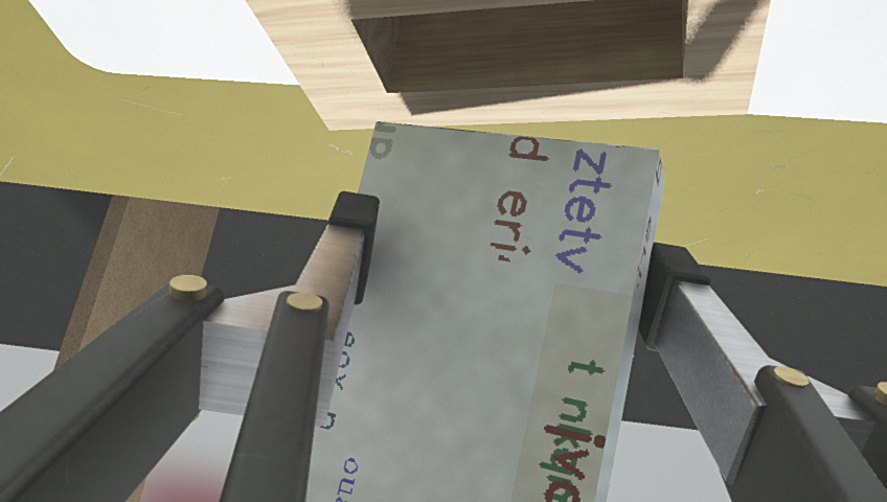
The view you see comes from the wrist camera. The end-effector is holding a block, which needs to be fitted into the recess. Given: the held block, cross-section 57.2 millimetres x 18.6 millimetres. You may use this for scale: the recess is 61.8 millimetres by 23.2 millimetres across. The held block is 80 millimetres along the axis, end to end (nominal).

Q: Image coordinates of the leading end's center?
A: (518, 151)

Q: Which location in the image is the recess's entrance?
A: (519, 49)

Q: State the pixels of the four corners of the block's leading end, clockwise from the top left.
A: (376, 120), (660, 148), (664, 182), (408, 153)

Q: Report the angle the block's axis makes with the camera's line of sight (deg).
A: 71

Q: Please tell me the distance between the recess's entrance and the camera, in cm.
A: 15.2 cm

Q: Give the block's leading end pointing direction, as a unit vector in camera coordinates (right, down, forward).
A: [0.22, -0.96, 0.17]

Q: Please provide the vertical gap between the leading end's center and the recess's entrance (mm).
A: 14

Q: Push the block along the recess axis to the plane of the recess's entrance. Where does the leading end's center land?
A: (523, 95)

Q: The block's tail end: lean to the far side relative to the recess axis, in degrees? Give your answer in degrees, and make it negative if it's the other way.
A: +14

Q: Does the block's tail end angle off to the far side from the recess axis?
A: yes

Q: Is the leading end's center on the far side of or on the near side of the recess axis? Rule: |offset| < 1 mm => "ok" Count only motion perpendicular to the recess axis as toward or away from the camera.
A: far side

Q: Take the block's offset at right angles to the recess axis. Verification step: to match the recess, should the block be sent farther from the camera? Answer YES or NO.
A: NO

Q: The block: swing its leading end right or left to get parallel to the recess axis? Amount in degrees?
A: 7° left

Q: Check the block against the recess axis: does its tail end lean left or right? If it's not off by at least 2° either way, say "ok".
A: left

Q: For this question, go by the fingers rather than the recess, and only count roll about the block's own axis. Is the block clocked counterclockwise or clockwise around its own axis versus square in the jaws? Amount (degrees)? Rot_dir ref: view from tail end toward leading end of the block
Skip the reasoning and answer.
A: 24° counterclockwise

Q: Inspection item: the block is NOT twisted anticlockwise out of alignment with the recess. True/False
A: False
